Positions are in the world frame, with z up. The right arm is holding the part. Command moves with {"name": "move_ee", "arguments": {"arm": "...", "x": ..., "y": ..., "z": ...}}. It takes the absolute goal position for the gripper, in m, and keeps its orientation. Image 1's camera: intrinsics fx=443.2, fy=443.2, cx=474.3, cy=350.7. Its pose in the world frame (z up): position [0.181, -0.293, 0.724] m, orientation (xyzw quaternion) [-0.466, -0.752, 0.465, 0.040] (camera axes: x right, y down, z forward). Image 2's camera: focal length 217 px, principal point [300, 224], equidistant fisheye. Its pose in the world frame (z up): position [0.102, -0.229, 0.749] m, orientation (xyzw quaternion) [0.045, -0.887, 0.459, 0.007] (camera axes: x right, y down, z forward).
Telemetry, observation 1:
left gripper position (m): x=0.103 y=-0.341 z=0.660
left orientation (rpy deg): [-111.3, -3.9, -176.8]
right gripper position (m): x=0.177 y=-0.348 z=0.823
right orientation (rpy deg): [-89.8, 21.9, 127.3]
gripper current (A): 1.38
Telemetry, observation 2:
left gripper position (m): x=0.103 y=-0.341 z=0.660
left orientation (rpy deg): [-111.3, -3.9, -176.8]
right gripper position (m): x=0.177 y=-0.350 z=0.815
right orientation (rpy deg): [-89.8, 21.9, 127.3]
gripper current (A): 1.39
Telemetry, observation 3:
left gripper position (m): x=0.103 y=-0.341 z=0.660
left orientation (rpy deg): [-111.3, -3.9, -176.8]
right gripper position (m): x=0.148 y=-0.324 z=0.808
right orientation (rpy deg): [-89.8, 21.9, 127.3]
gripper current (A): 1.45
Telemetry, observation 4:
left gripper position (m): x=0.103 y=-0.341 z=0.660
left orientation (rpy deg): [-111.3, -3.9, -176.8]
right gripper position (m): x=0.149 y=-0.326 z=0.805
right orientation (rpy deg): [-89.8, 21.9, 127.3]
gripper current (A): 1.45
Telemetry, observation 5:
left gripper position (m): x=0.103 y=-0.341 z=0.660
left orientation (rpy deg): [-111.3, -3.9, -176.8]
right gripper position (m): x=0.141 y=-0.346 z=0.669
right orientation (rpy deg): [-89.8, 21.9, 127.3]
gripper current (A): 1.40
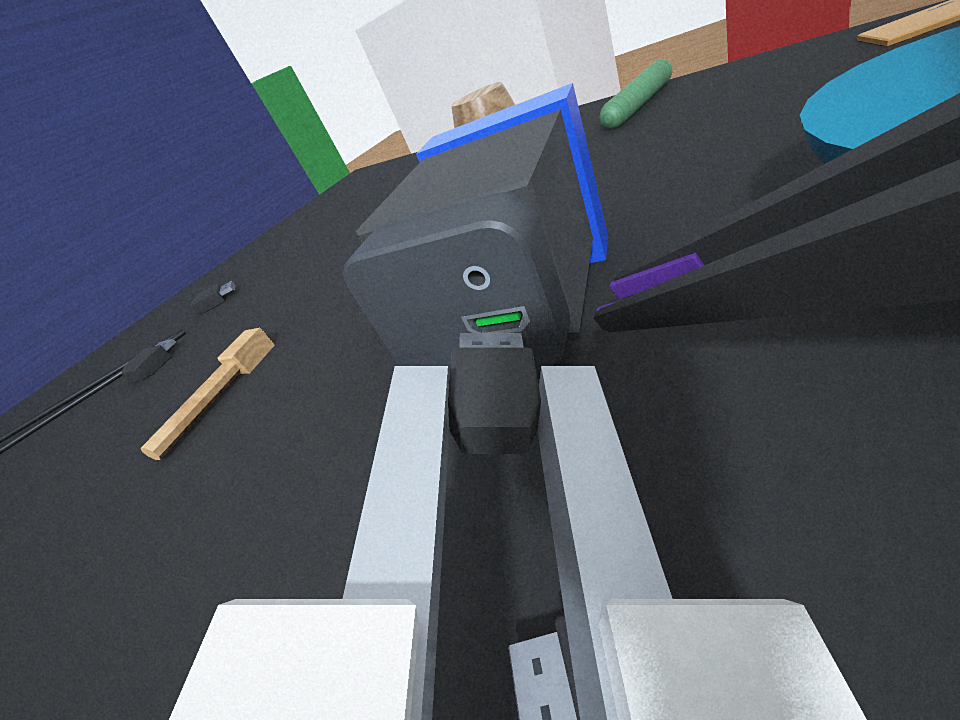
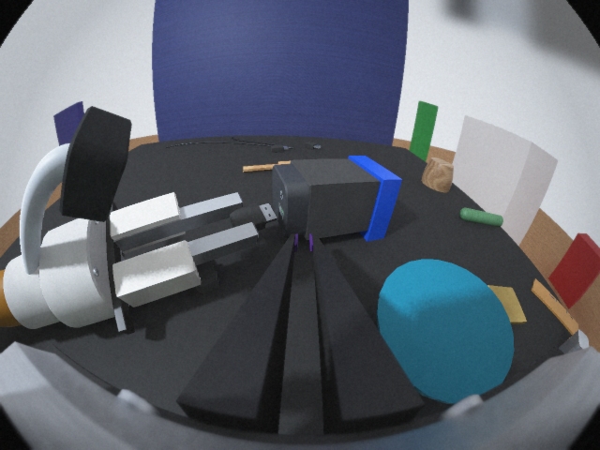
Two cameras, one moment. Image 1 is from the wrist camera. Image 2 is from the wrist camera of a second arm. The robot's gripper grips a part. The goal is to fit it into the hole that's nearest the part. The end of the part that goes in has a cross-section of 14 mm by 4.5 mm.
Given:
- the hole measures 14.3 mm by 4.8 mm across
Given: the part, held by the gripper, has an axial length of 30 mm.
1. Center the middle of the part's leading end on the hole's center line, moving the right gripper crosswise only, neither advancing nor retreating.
{"name": "move_ee", "arguments": {"arm": "right", "x": 0.141, "y": -0.346, "z": 0.669}}
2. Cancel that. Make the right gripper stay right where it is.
{"name": "move_ee", "arguments": {"arm": "right", "x": 0.141, "y": -0.346, "z": 0.669}}
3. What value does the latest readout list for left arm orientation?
[-111.3, -3.9, -176.8]
